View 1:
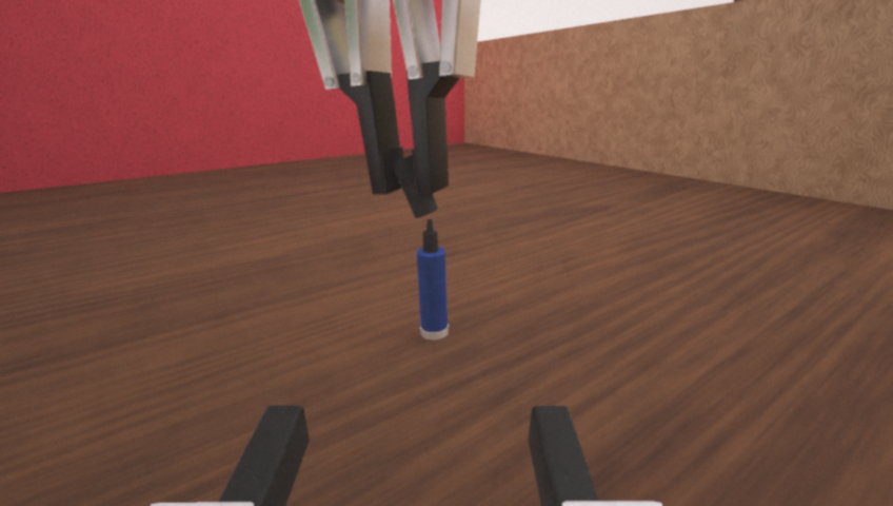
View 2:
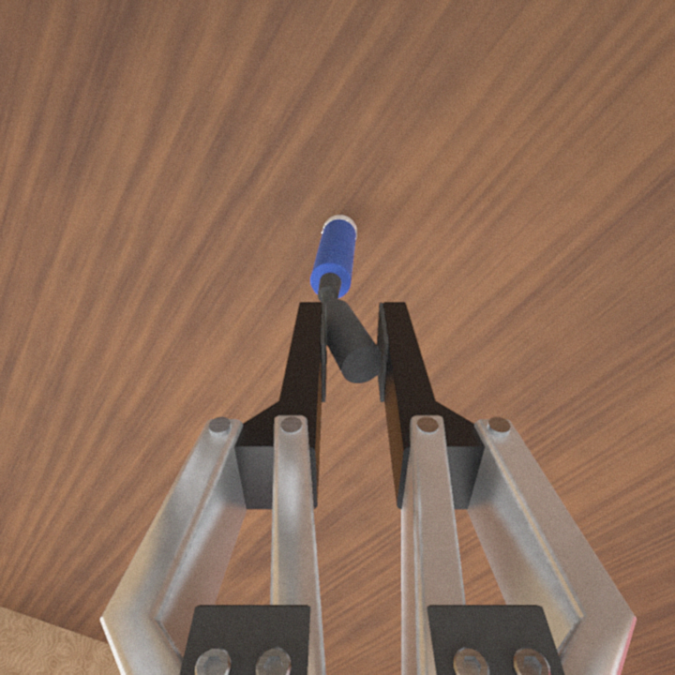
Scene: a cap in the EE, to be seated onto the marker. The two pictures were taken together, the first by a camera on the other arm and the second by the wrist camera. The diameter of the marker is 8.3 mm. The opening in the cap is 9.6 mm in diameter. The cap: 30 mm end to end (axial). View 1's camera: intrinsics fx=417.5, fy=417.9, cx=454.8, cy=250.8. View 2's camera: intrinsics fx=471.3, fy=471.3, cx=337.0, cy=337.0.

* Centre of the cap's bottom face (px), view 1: (426, 213)
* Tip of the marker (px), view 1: (429, 219)
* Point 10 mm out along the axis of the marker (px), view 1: (428, 200)
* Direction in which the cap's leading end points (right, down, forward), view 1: [0.37, 0.90, 0.24]
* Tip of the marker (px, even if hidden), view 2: (326, 305)
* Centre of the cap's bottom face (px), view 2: (333, 315)
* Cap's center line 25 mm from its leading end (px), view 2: (357, 356)
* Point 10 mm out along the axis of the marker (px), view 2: (323, 320)
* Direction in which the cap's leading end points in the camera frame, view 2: [-0.30, -0.52, 0.80]
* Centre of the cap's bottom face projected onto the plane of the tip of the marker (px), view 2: (333, 312)
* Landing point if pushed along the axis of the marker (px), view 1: (426, 217)

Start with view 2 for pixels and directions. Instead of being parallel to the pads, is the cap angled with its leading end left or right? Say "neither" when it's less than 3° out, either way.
Left

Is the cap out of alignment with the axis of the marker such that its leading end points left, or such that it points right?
Left

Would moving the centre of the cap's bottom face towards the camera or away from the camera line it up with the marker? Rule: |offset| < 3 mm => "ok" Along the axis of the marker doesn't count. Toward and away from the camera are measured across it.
ok

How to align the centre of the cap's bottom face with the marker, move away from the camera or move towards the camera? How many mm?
Towards, 2.2 mm

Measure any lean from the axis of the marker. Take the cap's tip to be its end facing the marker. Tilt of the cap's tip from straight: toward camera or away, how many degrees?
Away, 5°

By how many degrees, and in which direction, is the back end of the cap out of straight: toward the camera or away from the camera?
5°, toward the camera
